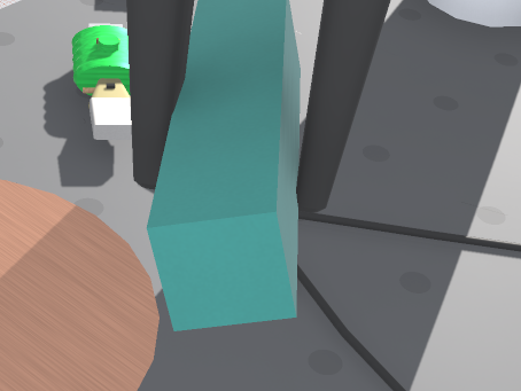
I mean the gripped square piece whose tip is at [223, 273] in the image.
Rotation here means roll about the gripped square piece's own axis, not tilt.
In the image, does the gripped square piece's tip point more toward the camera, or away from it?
Toward
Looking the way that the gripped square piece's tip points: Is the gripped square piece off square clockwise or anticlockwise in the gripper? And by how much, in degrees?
16° clockwise
